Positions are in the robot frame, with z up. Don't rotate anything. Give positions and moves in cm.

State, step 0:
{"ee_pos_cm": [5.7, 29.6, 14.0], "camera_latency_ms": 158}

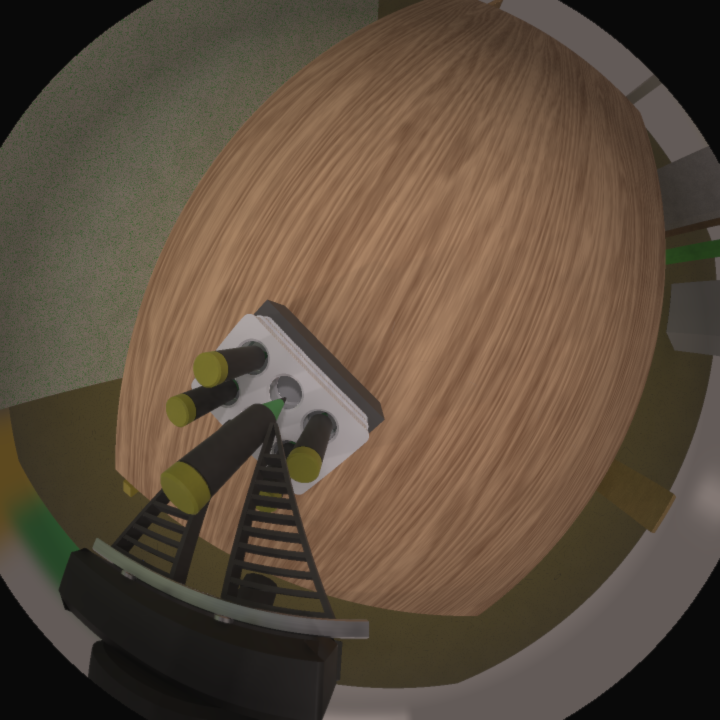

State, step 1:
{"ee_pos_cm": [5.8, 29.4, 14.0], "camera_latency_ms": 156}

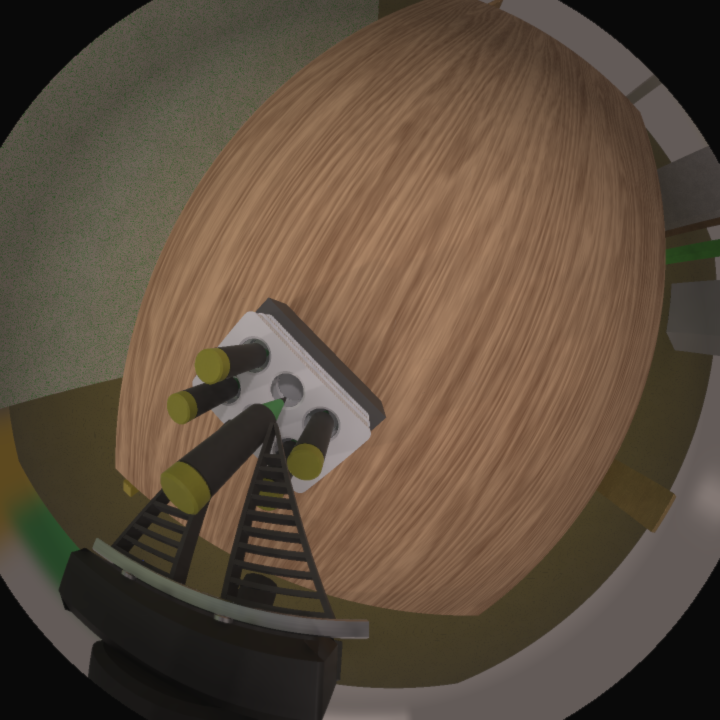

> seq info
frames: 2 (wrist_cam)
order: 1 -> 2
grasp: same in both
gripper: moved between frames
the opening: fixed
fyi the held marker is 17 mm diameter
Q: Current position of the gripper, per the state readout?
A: [5.8, 29.4, 14.0]
